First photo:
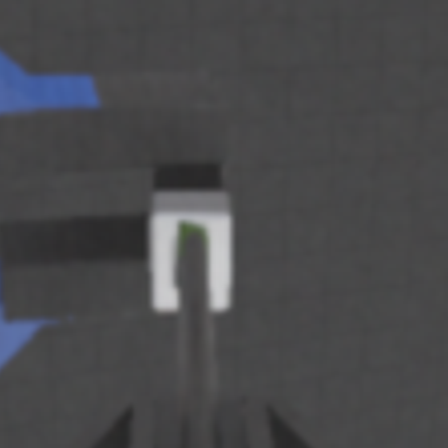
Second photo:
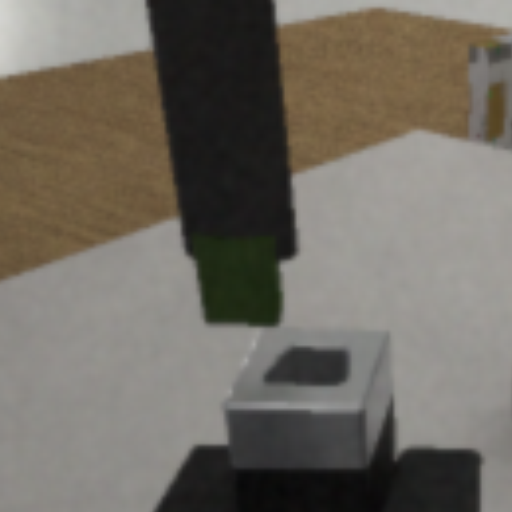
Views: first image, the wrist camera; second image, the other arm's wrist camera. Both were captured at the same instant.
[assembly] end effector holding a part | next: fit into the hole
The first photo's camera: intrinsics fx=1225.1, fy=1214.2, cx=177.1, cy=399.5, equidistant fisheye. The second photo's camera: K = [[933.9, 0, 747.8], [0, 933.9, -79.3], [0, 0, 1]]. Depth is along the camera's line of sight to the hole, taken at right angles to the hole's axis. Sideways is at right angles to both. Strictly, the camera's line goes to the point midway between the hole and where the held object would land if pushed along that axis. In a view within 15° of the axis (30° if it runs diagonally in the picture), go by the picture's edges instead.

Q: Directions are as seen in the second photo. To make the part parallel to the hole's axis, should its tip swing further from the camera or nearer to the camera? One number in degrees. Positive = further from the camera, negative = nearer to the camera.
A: 0

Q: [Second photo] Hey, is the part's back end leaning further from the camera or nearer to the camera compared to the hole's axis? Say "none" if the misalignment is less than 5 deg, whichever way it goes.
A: none

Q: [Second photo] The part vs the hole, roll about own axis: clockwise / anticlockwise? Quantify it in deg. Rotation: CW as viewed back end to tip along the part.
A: 0 deg
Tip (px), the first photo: (193, 246)
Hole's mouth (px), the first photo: (190, 264)
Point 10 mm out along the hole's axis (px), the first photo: (191, 301)
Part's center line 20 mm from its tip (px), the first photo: (195, 329)
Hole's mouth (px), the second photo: (310, 364)
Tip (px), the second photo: (249, 311)
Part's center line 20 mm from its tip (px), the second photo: (225, 122)
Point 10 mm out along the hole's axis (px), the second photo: (302, 279)
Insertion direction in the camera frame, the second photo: [-0.11, 0.91, 0.39]
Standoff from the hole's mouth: 5.9 mm
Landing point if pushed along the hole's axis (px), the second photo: (255, 361)
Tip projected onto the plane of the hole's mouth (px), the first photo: (192, 225)
